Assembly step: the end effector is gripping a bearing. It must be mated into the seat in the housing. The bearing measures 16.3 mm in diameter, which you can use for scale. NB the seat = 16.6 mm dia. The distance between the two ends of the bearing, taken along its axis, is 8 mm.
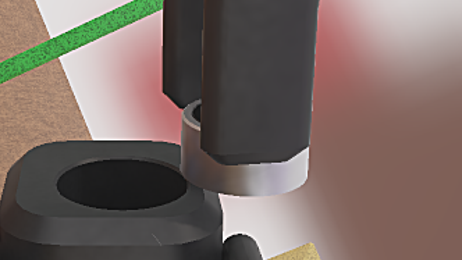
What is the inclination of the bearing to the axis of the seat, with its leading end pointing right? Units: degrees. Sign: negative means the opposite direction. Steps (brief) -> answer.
Leading end at (243, 170)
10 mm back along its center line: (246, 97)
If it were straight, that would be at (246, 97)
The difference has a component of 0.1 px left
At about 7.98 px/mm, that's 0.1 / 7.98 = 0.0 mm
Its tail end leans asin(0.0 / 10) = 0° that way
=> 0

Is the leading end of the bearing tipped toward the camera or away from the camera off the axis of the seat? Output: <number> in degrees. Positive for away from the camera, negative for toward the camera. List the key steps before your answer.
If it were straight, the bearing would be seen about 67° from end-on
It's seen about 67° from end-on
Its tail end leans 67 - 67 = 0°
=> 0

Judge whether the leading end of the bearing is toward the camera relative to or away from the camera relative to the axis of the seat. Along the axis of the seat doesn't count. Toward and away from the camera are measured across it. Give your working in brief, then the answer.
Leading end at (243, 170), seat at (121, 181)
Gap along the axis ≈ 0.2 mm
Pushed straight in, it lands at (243, 171)
Its miss has a component of 13.2 px away from the camera
Scale that way ≈ 3.08 px/mm
Offset = 13.2 / 3.08 = 4.3 mm
=> away

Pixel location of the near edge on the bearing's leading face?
(246, 196)

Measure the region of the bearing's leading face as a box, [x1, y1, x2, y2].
[180, 147, 307, 196]

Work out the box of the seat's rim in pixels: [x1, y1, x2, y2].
[56, 156, 187, 208]

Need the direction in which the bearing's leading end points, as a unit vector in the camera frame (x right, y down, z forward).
[0.00, 0.96, 0.29]
